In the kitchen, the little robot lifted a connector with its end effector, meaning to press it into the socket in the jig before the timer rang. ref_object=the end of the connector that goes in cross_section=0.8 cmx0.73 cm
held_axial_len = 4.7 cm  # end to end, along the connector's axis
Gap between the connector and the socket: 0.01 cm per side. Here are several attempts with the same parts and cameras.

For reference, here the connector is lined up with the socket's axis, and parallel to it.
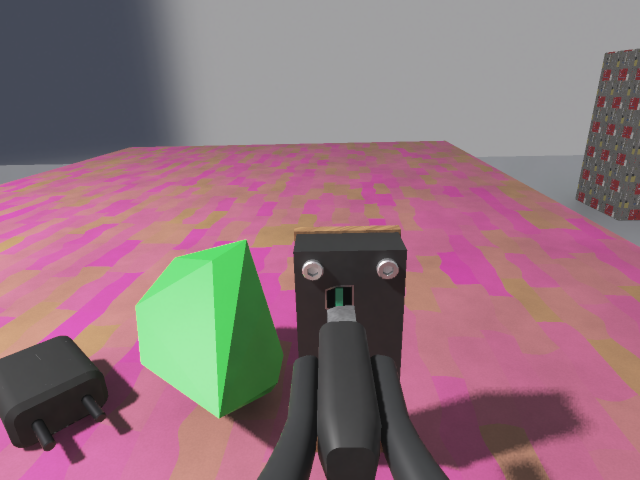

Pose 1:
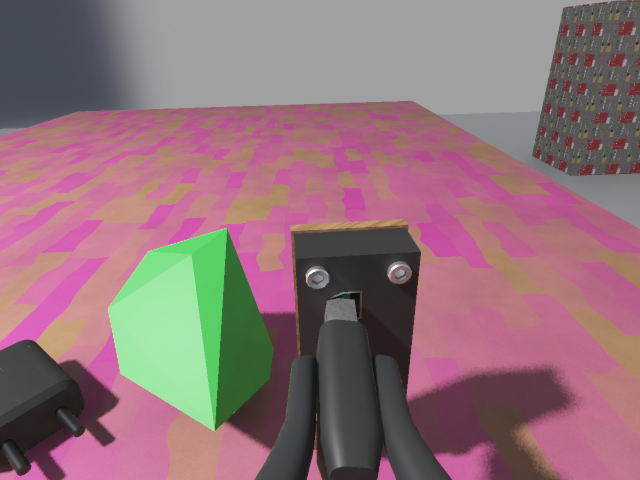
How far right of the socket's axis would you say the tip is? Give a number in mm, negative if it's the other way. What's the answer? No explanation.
-2.1
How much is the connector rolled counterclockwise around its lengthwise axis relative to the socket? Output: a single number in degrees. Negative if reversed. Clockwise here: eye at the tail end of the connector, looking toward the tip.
-8
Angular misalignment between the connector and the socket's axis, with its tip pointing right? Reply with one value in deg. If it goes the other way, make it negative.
+5
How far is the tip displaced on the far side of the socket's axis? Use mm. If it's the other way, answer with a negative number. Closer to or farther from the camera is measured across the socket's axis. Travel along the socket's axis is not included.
+0.3
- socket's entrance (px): [346, 306]
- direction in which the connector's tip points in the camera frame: [0.01, -0.48, 0.88]

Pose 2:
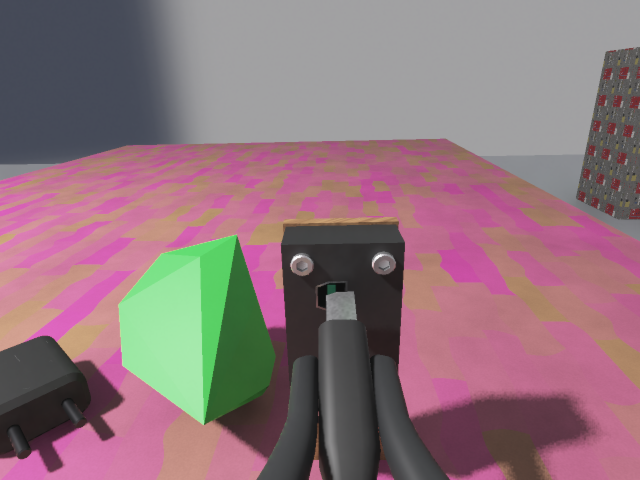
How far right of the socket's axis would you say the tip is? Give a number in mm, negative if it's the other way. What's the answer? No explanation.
+2.2
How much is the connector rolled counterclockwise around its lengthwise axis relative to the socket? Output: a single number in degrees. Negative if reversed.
0
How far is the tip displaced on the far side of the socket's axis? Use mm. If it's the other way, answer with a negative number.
+0.1
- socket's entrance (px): [331, 296]
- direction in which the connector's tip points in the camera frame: [0.01, -0.60, 0.80]
